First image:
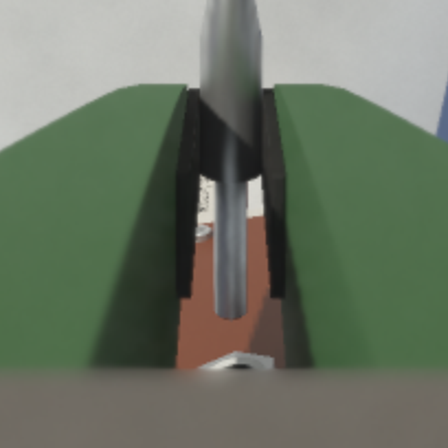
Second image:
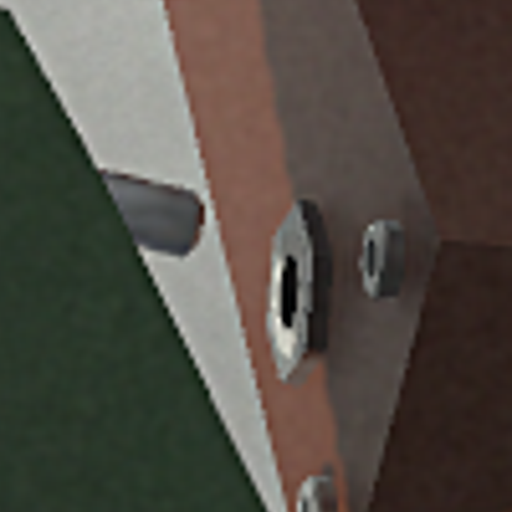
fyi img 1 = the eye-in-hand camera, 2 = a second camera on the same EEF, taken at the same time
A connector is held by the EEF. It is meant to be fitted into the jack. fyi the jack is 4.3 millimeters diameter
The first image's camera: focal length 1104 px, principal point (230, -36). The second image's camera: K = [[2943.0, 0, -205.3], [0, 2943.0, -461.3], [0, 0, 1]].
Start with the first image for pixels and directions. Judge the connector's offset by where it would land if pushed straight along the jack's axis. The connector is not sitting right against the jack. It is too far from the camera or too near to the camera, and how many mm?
Too far from the camera, by 5.3 mm.
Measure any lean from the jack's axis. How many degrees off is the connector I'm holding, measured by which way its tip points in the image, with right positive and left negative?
-8°
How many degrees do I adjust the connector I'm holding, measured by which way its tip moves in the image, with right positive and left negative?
8°
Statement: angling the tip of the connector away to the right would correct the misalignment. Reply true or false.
true
